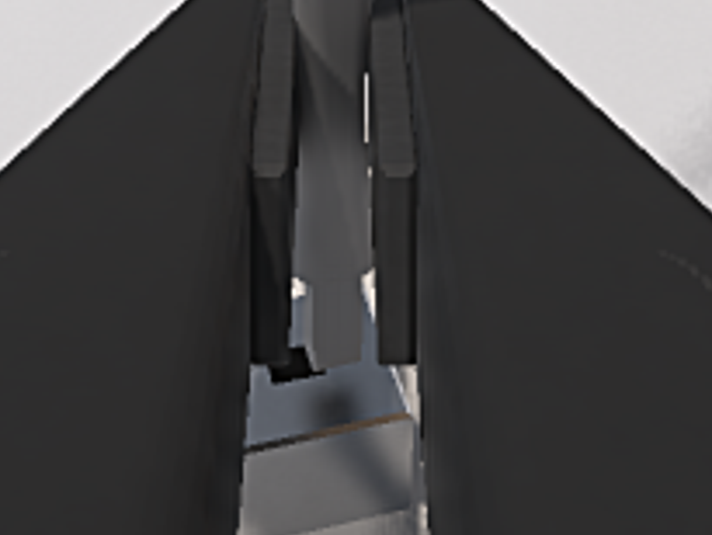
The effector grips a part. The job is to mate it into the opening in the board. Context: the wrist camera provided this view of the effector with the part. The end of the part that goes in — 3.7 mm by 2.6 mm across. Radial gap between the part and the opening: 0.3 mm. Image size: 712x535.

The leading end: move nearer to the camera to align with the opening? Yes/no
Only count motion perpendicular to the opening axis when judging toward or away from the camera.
No
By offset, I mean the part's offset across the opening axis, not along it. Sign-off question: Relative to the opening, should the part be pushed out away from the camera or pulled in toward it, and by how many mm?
Out away from the camera, 1.4 mm
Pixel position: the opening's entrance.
[295, 363]
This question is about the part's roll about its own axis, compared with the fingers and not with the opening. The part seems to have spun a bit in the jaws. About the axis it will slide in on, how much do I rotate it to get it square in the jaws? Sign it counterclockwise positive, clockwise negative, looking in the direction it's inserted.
-16.0°
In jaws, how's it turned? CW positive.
-16.0°
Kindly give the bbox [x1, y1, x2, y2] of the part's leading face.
[304, 335, 361, 372]
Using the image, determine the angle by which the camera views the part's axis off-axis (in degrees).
41.0
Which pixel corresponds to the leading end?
[332, 353]
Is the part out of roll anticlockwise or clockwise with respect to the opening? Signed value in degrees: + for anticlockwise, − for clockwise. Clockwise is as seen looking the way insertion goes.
1.1
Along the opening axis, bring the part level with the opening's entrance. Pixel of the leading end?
[332, 377]
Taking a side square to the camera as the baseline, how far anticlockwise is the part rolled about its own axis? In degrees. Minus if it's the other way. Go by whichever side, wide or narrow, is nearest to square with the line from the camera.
16.0
